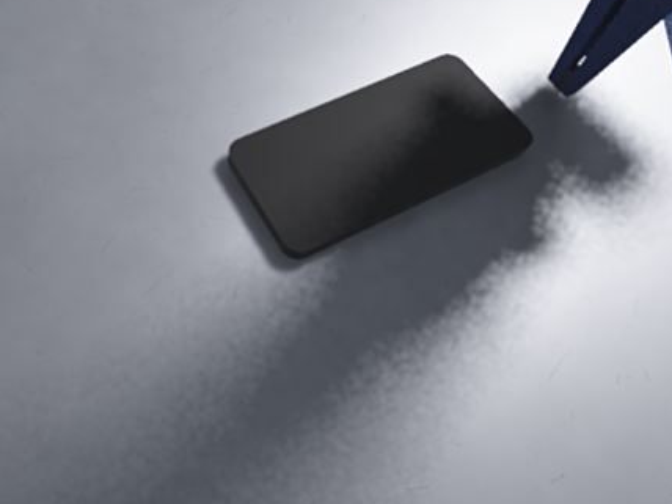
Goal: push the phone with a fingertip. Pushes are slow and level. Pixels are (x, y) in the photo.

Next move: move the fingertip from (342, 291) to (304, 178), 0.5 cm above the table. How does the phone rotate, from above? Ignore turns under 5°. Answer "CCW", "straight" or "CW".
CW
